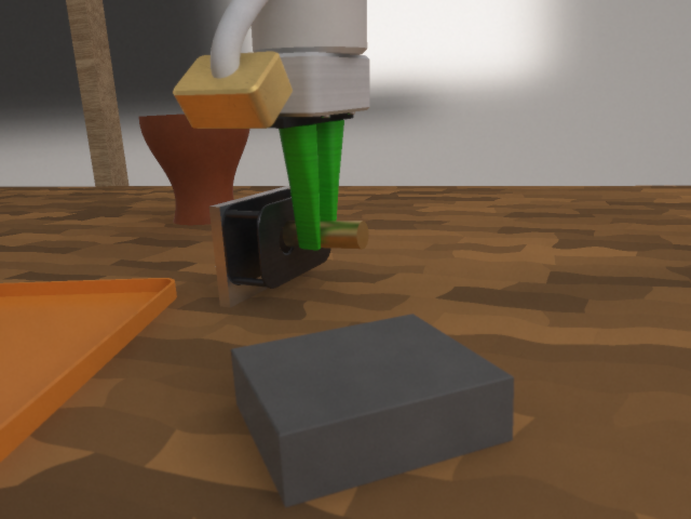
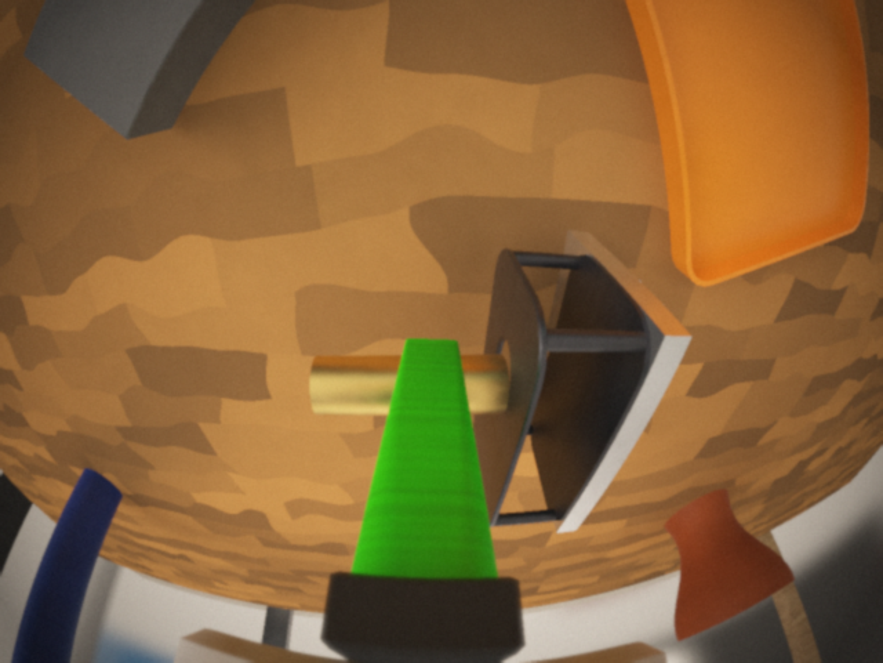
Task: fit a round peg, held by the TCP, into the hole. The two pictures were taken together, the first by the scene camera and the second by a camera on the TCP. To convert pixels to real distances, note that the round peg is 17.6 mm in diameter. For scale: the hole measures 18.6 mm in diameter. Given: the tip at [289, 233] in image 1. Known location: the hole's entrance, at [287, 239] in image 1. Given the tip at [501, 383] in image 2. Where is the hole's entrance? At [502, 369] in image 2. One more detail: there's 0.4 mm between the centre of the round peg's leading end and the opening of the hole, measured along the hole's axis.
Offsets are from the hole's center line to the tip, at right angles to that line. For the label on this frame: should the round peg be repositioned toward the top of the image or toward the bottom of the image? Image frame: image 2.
Top

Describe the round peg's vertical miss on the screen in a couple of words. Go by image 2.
Too far down

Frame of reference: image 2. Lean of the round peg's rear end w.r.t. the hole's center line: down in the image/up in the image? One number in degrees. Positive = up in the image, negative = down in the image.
-1
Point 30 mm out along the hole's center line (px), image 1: [327, 241]
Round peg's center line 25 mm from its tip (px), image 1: [322, 234]
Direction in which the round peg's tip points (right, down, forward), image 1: [-0.89, -0.04, 0.45]
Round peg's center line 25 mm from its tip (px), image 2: [417, 385]
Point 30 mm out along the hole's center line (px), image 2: [401, 369]
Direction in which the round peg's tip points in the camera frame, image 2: [1.00, -0.01, 0.08]
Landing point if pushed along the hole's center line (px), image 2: [502, 383]
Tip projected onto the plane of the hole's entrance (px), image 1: [289, 233]

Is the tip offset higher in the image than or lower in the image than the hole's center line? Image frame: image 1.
Higher

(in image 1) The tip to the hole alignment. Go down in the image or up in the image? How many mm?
3.9 mm down
